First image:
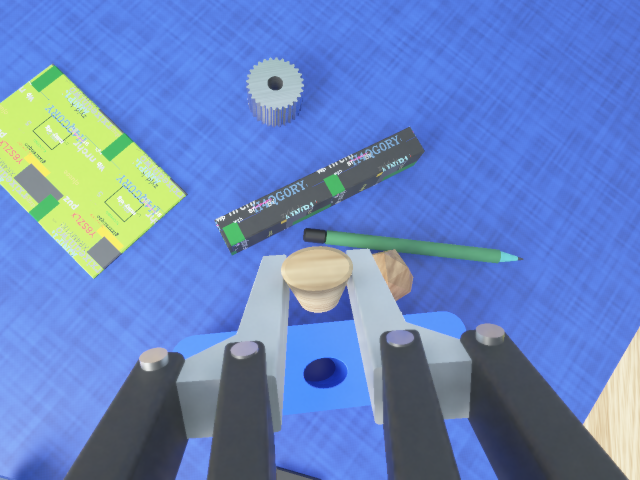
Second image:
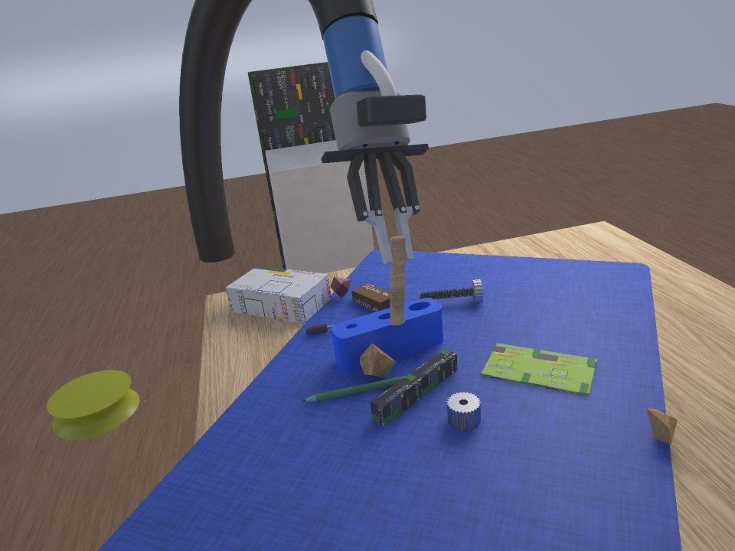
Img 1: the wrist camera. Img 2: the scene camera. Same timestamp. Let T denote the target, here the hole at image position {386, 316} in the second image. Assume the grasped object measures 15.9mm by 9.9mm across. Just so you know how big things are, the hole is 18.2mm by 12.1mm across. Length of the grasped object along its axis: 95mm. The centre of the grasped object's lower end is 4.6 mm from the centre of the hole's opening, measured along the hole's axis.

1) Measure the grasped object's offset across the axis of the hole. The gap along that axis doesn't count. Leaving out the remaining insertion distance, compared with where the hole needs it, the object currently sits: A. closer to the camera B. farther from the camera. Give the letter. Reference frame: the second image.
A
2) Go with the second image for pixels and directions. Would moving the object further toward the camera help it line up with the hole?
No
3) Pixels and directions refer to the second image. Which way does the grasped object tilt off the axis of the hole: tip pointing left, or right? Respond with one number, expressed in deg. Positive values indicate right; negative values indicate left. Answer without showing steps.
-5
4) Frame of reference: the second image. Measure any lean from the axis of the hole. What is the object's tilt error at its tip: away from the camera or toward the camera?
The tip is off by 3° toward the camera.
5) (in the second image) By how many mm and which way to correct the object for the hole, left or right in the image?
11 mm left
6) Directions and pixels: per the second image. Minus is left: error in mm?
11 mm
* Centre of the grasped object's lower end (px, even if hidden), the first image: (319, 300)
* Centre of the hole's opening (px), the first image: (325, 372)
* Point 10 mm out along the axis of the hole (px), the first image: (328, 374)
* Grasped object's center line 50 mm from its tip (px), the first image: (318, 288)
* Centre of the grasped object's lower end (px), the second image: (397, 323)
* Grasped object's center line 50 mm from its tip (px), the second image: (397, 279)
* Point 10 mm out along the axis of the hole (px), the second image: (385, 308)
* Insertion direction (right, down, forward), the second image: [0.10, 0.90, 0.42]
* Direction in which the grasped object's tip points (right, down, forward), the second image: [0.01, 0.93, 0.38]
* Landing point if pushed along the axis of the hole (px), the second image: (397, 327)
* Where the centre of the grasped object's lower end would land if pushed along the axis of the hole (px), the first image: (318, 301)
